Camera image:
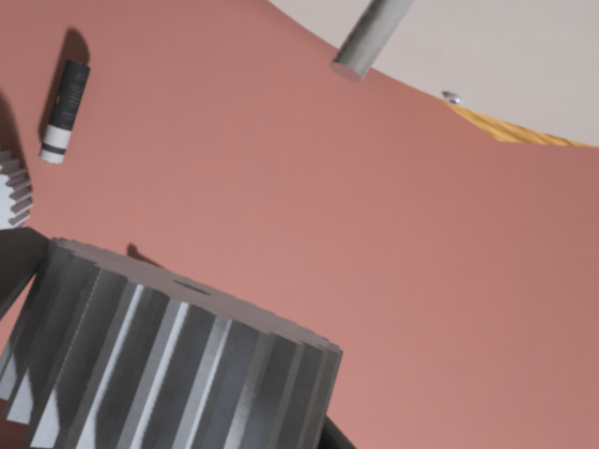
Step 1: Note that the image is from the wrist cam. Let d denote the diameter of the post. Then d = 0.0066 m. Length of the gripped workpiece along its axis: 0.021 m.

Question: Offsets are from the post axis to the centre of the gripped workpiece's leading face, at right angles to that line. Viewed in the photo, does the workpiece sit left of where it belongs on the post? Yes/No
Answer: Yes
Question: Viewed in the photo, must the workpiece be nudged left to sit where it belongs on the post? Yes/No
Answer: No
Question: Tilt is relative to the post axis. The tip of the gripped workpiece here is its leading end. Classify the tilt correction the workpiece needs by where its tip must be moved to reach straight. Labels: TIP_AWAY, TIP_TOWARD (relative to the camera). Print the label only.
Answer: TIP_TOWARD
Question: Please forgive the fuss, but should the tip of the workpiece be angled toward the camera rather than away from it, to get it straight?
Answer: Yes
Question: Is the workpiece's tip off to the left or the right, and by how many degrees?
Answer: The left, 14°
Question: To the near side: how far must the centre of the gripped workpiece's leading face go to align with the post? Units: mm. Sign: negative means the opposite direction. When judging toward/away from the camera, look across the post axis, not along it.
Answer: -7.9
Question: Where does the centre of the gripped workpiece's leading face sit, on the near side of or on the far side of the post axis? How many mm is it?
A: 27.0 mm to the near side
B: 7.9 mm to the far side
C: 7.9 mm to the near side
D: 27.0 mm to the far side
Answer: C
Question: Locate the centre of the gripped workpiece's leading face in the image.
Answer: (191, 287)
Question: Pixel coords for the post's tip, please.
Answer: (345, 72)
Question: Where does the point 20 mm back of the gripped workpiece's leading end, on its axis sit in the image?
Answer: (151, 403)
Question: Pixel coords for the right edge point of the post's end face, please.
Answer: (361, 81)
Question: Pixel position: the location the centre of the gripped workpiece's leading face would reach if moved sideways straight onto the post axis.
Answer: (206, 282)
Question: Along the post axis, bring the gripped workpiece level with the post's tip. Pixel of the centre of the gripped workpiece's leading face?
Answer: (344, 54)
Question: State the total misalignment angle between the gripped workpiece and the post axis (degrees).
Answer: 20°
